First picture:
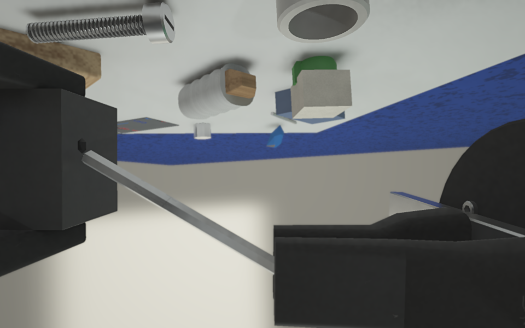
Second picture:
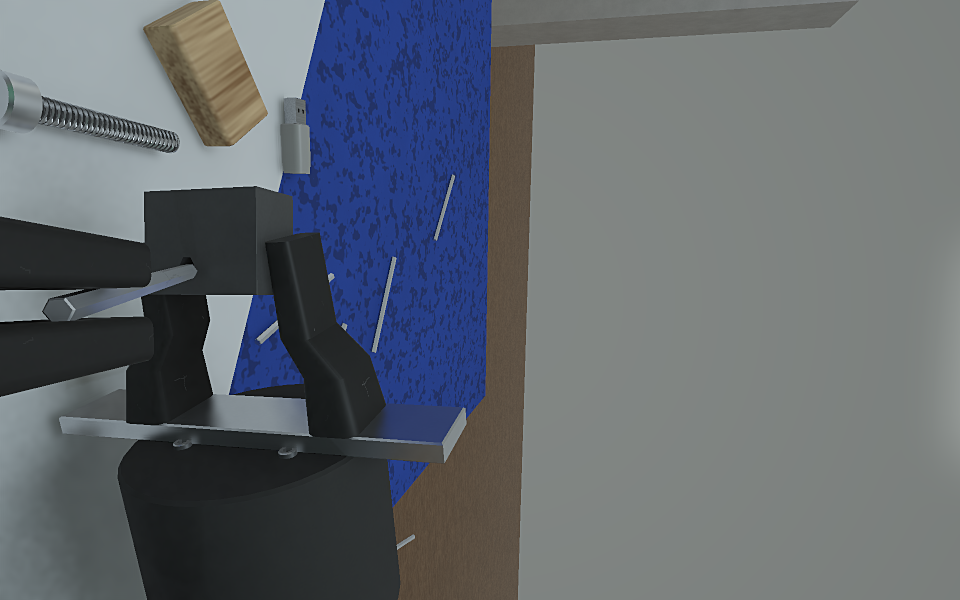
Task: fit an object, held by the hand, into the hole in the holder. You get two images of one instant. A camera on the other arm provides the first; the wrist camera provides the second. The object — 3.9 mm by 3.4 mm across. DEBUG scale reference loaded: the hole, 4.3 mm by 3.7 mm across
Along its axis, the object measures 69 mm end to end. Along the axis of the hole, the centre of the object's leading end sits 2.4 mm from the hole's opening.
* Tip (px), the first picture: (87, 156)
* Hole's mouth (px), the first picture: (82, 145)
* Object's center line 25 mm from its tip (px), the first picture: (168, 203)
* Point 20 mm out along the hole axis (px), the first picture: (157, 146)
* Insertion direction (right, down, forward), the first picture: [-1.00, 0.00, 0.00]
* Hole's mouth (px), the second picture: (186, 264)
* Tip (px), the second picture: (189, 271)
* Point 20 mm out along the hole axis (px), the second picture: (119, 260)
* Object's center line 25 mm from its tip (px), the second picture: (158, 280)
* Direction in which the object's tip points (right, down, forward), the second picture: [-0.25, -0.13, 0.96]
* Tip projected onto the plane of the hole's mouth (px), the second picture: (196, 271)
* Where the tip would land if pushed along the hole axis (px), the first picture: (77, 156)
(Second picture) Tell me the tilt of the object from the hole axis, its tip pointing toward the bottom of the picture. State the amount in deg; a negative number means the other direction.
-5
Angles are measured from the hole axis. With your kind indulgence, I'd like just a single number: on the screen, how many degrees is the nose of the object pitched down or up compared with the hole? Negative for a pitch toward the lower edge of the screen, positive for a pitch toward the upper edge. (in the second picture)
+5°
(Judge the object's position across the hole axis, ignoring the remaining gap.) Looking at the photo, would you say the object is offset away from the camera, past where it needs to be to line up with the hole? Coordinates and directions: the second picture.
No
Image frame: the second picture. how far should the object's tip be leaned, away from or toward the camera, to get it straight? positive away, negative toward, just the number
-29°
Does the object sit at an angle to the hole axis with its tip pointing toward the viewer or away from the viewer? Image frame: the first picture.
Away
